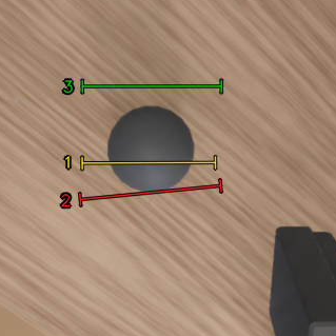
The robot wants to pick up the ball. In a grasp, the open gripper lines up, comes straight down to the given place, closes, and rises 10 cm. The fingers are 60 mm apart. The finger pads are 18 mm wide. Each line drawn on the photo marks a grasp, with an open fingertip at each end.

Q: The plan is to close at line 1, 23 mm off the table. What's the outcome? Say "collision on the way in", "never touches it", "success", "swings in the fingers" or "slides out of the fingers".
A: success
